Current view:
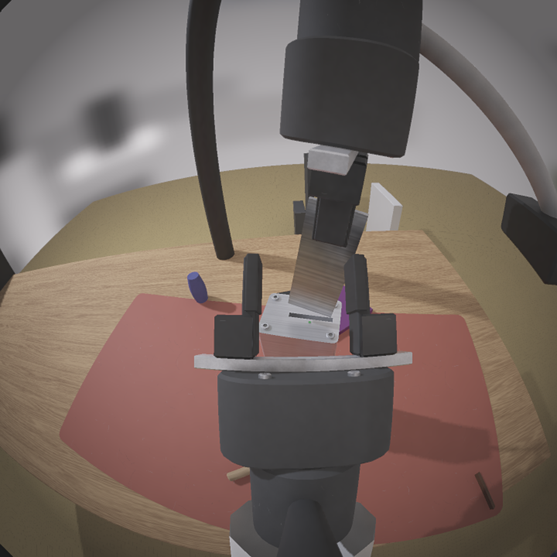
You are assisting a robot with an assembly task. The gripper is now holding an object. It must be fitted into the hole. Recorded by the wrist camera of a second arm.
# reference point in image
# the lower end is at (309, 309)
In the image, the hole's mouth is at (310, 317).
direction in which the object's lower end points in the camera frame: [-0.13, 0.75, 0.65]
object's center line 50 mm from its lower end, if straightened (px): (310, 248)
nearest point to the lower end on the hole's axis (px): (310, 308)
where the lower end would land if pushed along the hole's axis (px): (309, 318)
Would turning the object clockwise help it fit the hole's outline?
No.
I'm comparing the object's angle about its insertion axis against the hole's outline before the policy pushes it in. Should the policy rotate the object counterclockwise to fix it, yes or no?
Yes.
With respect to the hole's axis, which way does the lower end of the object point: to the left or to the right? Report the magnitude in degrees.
left, 10.9°
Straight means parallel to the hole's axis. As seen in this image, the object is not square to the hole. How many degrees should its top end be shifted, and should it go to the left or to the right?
10.9 degrees, to the left
